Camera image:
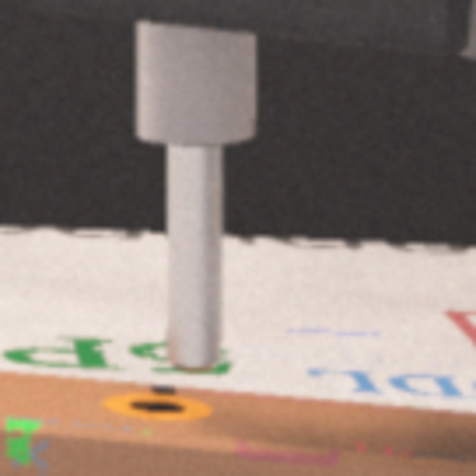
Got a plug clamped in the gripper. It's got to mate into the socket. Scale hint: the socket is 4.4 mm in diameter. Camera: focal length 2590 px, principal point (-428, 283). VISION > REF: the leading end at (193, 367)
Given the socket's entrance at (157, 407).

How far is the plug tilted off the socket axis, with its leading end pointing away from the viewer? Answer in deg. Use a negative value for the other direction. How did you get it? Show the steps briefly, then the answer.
If it were straight, the plug would be seen about 78° from end-on
It's seen about 74° from end-on
Its upper end leans 78 - 74 = 4° toward the viewer, so its leading end points away from the viewer
So: 4
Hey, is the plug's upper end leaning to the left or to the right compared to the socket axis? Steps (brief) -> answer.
Leading end at (193, 367)
20 mm back along its center line: (195, 106)
If it were straight, that would be at (212, 104)
The difference has a component of 16.7 px to the left
At about 13.89 px/mm, that's 16.7 / 13.89 = 1.2 mm
Its upper end leans asin(1.2 / 20) = 3° that way, so its leading end points to the right
So: left
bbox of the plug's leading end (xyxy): [175, 362, 212, 372]
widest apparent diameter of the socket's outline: 58 px
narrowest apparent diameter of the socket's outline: 13 px
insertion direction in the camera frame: [-0.02, 0.98, 0.20]
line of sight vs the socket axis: 77°
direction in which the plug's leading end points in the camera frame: [0.05, 0.97, 0.24]
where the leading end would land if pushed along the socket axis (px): (190, 416)
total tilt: 5°
